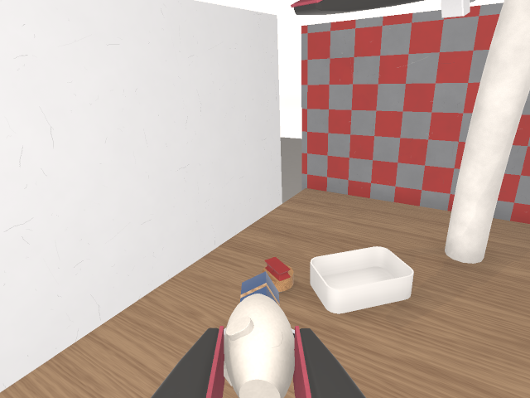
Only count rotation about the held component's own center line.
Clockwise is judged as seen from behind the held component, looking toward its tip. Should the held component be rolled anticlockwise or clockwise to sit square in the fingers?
clockwise

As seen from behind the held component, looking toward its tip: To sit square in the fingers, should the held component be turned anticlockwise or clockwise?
clockwise
